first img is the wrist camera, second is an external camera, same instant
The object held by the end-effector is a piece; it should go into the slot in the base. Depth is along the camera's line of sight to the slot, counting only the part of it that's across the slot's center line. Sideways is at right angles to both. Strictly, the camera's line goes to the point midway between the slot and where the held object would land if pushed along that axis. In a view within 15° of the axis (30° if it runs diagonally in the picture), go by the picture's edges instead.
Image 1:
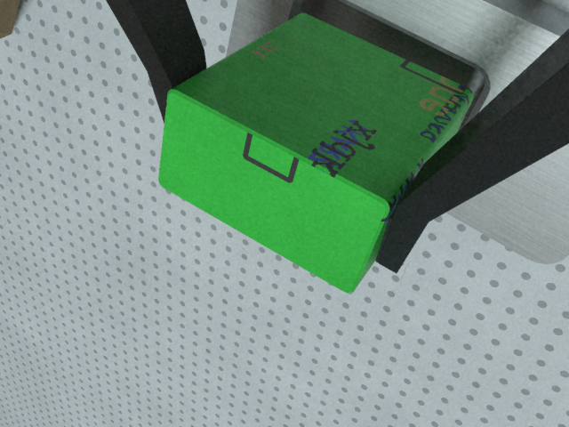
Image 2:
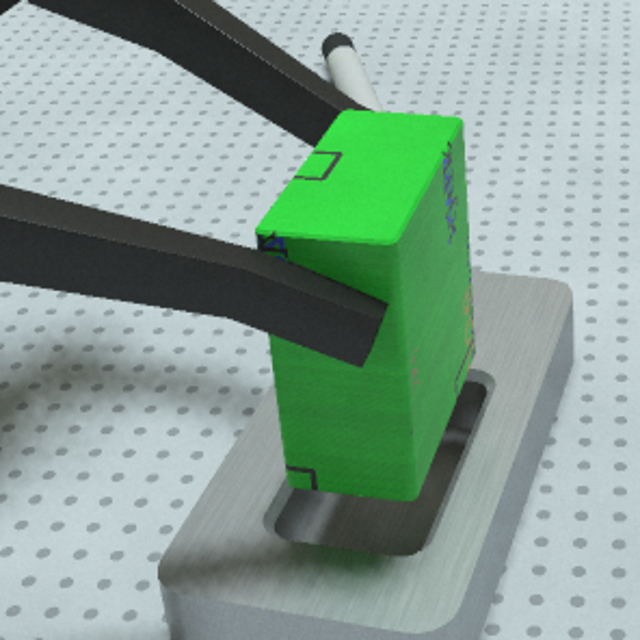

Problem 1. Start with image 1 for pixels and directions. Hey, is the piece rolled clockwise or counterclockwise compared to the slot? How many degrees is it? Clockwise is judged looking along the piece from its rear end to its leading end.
Counterclockwise, 1.9°
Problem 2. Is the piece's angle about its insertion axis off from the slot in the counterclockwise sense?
Yes.
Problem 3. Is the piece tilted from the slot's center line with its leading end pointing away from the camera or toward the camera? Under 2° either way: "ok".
ok
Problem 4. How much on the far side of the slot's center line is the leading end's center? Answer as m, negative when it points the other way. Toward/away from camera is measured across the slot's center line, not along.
-0.0009
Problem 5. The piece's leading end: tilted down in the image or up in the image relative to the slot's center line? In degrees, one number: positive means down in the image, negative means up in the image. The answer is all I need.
-0.9
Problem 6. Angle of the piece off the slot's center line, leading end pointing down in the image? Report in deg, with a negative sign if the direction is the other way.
-0.9
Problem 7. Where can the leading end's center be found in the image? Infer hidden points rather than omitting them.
(369,92)
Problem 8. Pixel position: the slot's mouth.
(372,80)
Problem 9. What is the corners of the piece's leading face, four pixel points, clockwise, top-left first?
(301,12), (473,91), (436,170), (281,93)
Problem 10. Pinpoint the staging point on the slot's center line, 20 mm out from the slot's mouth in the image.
(342,106)
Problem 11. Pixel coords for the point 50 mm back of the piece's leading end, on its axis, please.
(281,175)
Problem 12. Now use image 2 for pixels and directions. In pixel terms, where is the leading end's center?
(387,415)
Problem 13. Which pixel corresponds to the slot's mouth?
(386,447)
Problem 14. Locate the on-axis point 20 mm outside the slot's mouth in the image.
(378,370)
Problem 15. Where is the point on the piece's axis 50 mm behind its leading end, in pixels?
(369,209)
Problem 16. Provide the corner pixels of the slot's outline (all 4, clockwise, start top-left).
(360,360), (491,376), (417,552), (266,528)
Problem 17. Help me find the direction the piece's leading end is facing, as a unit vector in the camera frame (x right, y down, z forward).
[0.04, 0.90, 0.43]
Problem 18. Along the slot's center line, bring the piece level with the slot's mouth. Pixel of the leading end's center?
(389,440)
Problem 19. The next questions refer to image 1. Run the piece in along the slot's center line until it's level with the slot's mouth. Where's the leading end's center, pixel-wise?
(379,84)
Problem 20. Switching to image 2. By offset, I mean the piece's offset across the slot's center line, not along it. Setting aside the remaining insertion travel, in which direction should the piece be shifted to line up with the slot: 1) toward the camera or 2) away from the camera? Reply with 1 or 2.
1
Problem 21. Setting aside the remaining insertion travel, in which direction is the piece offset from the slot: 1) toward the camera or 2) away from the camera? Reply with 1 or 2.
2
